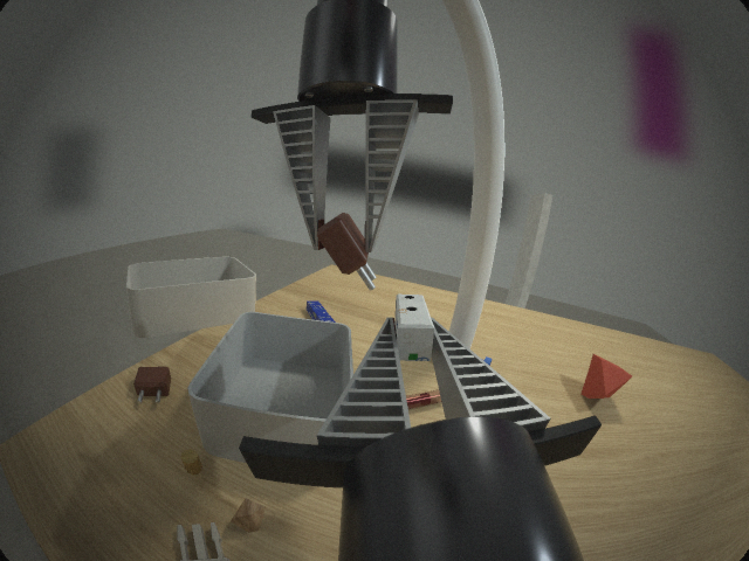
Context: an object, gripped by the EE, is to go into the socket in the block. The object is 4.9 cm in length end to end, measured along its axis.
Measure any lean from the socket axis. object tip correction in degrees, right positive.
-33
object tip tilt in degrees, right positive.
33
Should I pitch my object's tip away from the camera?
No.
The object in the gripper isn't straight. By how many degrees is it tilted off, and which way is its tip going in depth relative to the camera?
5°, tip away from the camera
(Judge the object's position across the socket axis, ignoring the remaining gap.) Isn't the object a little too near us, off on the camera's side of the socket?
No
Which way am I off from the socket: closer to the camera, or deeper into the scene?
Deeper into the scene.
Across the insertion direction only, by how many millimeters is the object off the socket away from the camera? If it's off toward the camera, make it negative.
+26.1 mm
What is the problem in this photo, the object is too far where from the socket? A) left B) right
A
